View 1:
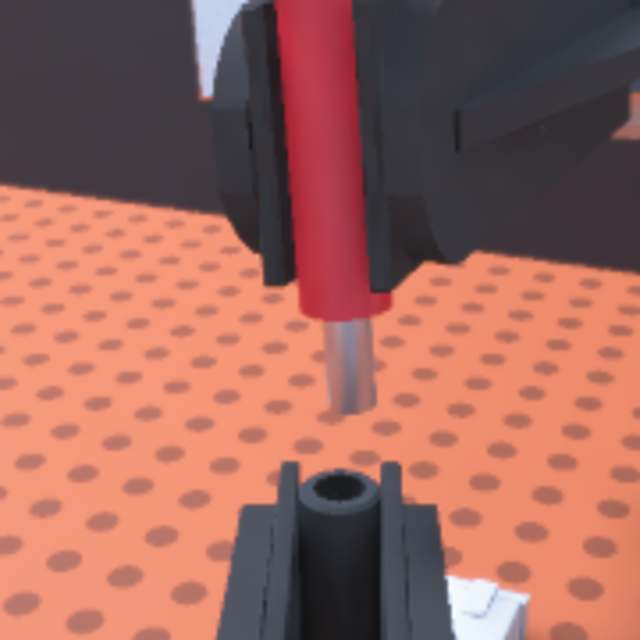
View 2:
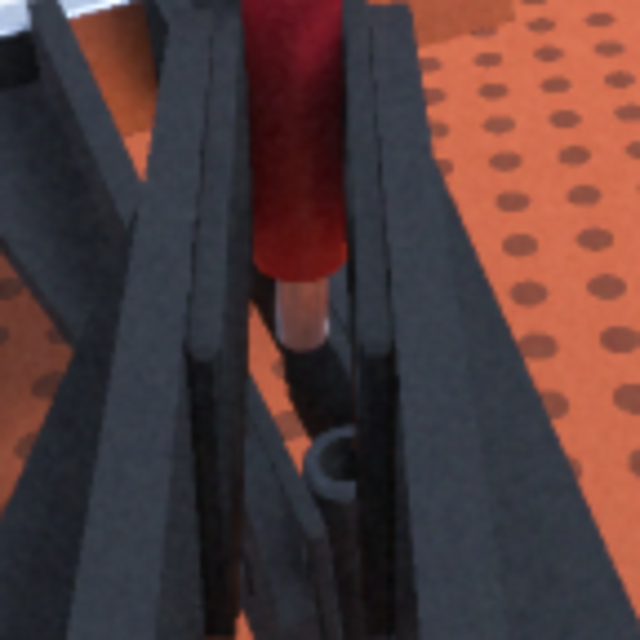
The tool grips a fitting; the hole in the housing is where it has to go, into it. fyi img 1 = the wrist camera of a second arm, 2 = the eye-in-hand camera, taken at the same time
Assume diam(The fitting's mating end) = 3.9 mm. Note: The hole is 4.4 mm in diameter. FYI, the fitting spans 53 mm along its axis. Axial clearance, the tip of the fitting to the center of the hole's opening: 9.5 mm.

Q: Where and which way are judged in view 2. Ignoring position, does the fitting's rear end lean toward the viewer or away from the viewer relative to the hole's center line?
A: toward

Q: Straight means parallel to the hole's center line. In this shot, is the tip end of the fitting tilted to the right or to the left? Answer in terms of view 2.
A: It's tilted to the left.

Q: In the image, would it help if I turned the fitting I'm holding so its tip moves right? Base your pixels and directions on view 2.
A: Yes

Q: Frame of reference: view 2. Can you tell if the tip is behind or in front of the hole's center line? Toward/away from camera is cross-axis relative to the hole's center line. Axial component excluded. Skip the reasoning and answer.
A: behind
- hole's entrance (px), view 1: (339, 487)
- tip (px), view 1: (352, 405)
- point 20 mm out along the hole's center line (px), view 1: (338, 262)
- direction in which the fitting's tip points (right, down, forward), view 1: [0.06, 0.96, 0.27]
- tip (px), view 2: (302, 332)
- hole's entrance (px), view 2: (346, 458)
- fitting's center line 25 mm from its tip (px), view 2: (293, 57)
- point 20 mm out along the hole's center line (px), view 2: (319, 243)
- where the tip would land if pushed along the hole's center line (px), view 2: (315, 429)
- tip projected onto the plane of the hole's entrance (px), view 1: (352, 511)

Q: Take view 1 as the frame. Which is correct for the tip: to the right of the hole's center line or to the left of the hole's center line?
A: right

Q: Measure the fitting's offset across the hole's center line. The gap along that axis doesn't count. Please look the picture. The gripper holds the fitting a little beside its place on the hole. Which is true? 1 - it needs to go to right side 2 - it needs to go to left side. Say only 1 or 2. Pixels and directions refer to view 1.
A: 2
